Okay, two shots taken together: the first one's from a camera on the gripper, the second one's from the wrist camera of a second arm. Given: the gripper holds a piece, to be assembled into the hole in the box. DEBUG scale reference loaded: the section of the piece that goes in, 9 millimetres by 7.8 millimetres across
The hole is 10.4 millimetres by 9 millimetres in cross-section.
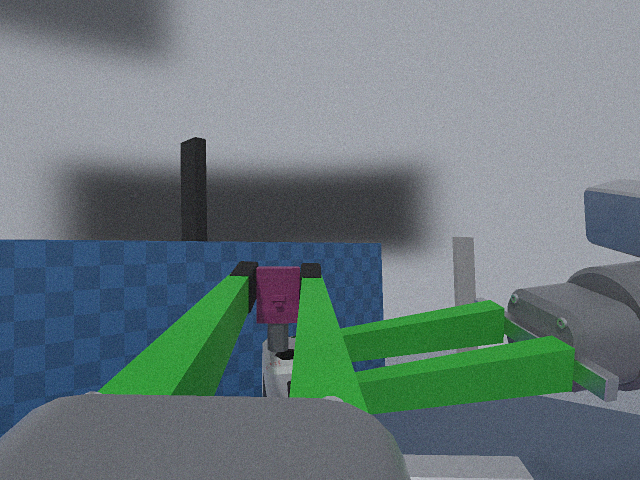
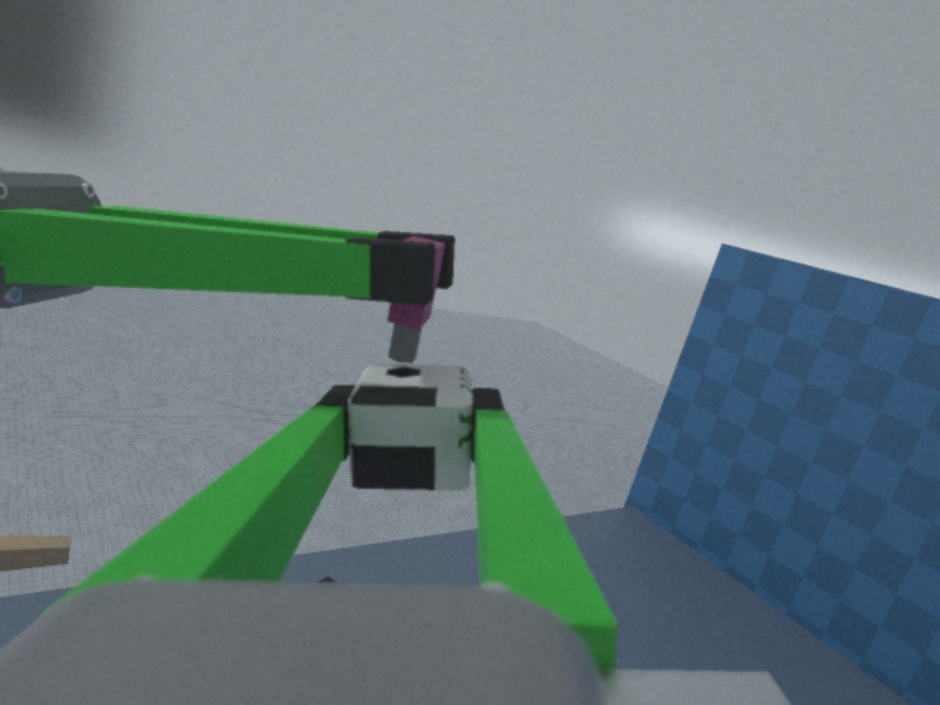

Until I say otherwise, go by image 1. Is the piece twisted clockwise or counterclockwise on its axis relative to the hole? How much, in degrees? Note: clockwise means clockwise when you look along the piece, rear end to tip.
6° clockwise

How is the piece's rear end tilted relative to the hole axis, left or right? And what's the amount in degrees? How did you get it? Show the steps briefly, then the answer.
Tip at x=278, y=349
30 mm back along its center line: x=278, y=280
If it were straight, that would be at x=279, y=282
The difference has a component of 1.0 px left
At about 2.37 px/mm, that's 1.0 / 2.37 = 0.4 mm
Its rear end leans asin(0.4 / 30) = 1° that way, so its tip points right
So: 1° left

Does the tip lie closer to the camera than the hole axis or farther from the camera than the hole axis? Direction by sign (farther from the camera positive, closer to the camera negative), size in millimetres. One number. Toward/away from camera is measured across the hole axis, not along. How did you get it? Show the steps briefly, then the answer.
Image 1: tip at x=278, y=349, hole at x=287, y=354
Image 2: tip at x=401, y=358, hole at x=403, y=372
Let g be the gap along the axis, d the offset away from image 1's camera, and s the offset to the right in image 1
s ≈ -4.3 mm
In image 1 it looks 1.9 mm out along the axis: 0.9 g + 0.44 d + 0.01 s = 1.9
In image 2 it looks -0.5 mm across the axis (right is positive): 0.98 d - 0.21 s = -0.5
Solving: g = 2.9 mm, d = -1.4 mm
So: -1.4

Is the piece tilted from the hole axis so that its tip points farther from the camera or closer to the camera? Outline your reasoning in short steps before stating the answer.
Tip at x=278, y=349
30 mm back along its center line: x=278, y=280
If it were straight, that would be at x=279, y=282
The difference has a component of 3.8 px farther from the camera
At about 0.69 px/mm, that's 3.8 / 0.69 = 5.5 mm
Its rear end leans asin(5.5 / 30) = 11° that way, so its tip points closer to the camera
So: closer

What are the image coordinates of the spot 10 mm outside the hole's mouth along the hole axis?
x=288, y=332

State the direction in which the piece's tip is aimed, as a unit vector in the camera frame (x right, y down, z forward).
[0.00, 1.00, 0.01]

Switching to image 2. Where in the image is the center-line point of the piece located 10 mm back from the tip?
x=408, y=327

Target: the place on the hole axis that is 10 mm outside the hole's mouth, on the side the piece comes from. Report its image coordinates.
x=403, y=339

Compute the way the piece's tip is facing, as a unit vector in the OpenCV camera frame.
[-0.21, 0.94, 0.26]

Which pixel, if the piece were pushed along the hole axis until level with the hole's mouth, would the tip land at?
x=401, y=367

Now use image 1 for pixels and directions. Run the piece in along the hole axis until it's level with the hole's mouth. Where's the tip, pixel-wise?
x=278, y=355
